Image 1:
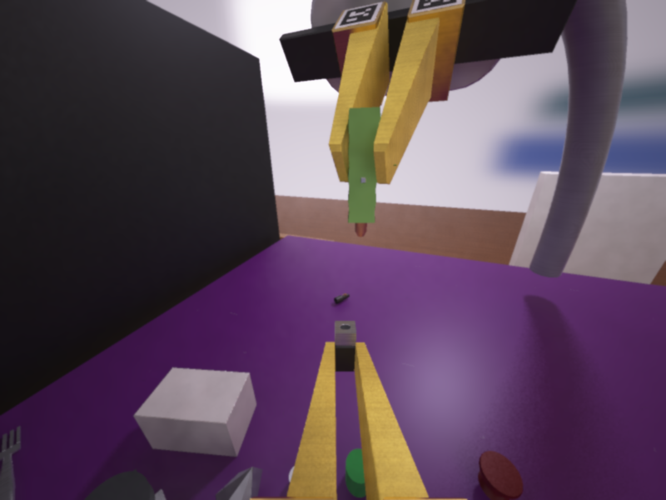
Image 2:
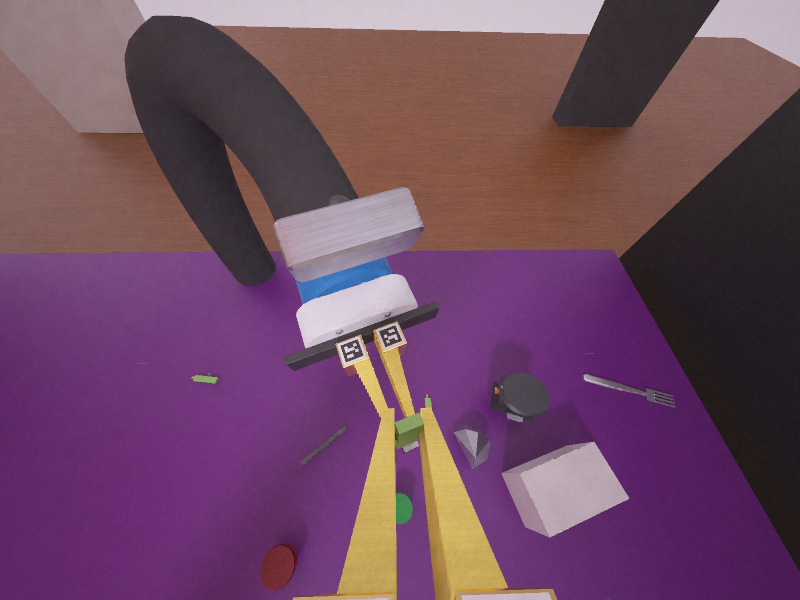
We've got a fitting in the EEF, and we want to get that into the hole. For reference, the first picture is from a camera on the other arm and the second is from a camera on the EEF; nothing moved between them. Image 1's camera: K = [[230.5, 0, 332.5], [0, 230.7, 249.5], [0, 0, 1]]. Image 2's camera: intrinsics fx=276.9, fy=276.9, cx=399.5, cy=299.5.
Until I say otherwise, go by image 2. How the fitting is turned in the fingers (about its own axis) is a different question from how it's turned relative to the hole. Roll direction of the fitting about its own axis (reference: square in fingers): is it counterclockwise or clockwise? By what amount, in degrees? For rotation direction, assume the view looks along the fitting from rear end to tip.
Can't tell exactly from this view: probably between 0° and 29° counterclockwise. A closer look or another angle would help.
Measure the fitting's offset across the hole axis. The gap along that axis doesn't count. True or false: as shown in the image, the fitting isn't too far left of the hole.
False
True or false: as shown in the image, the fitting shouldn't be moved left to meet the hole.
True
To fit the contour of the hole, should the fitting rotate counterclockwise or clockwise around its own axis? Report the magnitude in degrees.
Can't tell exactly from this view: somewhere between 14° clockwise and 15° counterclockwise. A closer look or another angle would help.
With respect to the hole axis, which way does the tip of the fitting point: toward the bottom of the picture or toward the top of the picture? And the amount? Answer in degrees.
down, 4°
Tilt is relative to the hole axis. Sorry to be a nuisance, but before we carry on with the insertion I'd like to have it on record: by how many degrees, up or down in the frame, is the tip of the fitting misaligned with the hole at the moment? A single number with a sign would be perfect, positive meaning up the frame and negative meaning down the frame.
-4°
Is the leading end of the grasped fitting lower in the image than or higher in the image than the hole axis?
lower
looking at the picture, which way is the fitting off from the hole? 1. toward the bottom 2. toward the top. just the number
1
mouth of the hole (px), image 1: (345, 326)
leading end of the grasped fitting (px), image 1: (360, 236)
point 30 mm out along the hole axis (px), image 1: (347, 264)
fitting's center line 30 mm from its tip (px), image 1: (363, 144)
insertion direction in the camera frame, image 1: [0.00, 0.91, 0.41]
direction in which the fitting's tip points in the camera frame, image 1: [0.03, 0.89, 0.46]
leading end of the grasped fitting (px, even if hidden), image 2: (405, 442)
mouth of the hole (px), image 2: (409, 442)
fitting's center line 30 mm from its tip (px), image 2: (408, 428)
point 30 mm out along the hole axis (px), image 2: (412, 437)
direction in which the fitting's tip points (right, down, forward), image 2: [-0.02, 0.57, 0.82]
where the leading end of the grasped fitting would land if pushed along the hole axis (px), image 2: (402, 448)
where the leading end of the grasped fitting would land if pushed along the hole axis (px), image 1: (355, 324)
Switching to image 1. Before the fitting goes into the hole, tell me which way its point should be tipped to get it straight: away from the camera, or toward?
Toward
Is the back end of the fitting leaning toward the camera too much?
Yes
